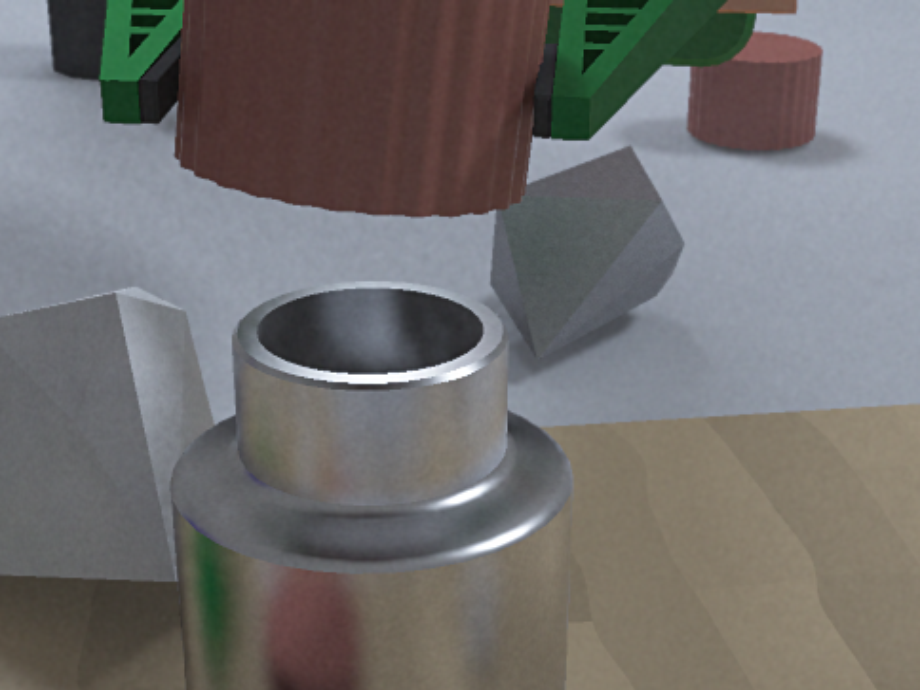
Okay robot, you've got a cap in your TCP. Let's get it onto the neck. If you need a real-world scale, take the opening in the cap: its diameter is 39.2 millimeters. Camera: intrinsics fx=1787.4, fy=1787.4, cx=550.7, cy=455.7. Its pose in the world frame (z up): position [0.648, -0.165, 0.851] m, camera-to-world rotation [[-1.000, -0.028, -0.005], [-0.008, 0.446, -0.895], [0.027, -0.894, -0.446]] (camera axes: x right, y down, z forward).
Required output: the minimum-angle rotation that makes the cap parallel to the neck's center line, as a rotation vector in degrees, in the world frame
[-6, 6, 0]
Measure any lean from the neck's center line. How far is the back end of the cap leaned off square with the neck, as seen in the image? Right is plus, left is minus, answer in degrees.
7°
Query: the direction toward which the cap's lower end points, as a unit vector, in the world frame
[0.11, 0.10, -0.99]
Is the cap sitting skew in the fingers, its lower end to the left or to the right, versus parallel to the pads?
Left
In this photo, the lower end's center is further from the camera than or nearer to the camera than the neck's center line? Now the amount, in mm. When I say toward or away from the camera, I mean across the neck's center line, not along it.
12.8 mm nearer
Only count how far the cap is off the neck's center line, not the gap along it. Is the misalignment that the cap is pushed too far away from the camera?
No
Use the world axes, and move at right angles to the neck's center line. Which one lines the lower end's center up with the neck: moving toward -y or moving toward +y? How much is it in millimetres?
12.9 mm -y
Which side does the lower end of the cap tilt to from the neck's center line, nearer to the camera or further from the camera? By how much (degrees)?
5° nearer
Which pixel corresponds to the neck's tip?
[371, 328]
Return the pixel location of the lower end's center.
[352, 171]
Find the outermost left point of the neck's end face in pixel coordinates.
[237, 330]
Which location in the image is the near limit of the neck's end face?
[372, 383]
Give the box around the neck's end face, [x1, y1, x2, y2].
[237, 281, 502, 382]
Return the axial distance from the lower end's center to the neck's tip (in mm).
26.4
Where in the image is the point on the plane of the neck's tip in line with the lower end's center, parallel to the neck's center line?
[356, 366]
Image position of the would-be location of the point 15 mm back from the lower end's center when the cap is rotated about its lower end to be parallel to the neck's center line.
[349, 51]
